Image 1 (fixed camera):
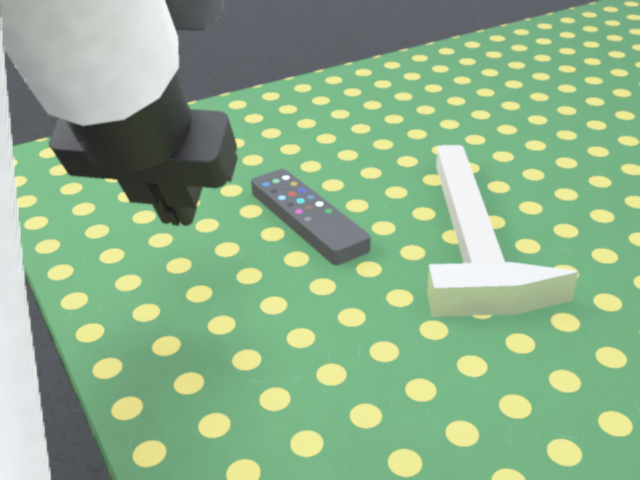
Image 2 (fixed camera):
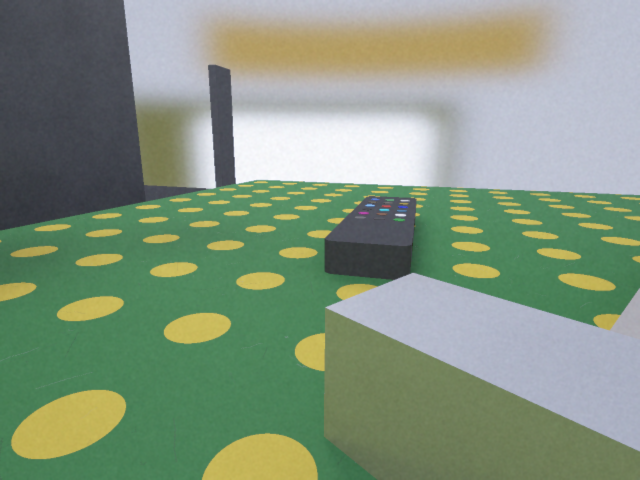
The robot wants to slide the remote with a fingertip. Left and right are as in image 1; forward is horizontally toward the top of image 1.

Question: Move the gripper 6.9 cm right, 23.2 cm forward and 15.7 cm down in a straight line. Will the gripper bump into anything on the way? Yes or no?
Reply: Yes
